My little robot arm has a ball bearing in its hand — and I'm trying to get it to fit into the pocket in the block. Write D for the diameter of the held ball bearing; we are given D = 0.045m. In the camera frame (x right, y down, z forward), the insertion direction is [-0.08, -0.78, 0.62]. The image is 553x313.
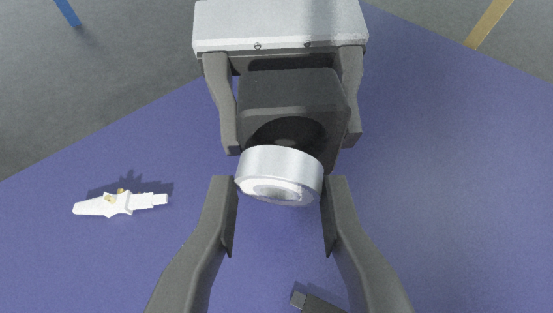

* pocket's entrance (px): (289, 145)
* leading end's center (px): (281, 166)
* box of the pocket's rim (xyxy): [250, 116, 328, 168]
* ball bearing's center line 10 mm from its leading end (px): (278, 183)
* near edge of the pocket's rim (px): (286, 117)
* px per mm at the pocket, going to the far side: 1.1
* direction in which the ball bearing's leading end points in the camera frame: [0.18, -0.88, 0.44]
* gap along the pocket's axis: 15 mm
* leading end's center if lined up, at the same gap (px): (292, 167)
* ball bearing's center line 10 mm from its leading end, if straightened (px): (283, 182)
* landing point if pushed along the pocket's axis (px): (278, 144)

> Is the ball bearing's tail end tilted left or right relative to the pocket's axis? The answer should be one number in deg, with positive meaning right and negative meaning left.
-16

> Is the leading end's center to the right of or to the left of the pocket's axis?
left

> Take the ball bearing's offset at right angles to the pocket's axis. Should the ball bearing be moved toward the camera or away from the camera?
away from the camera

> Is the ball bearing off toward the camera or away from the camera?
toward the camera

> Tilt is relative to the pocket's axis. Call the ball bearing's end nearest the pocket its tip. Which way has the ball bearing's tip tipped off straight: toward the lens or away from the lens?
Toward the lens, by 10°.

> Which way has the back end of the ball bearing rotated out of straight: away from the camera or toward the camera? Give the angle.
Away from the camera, 10°
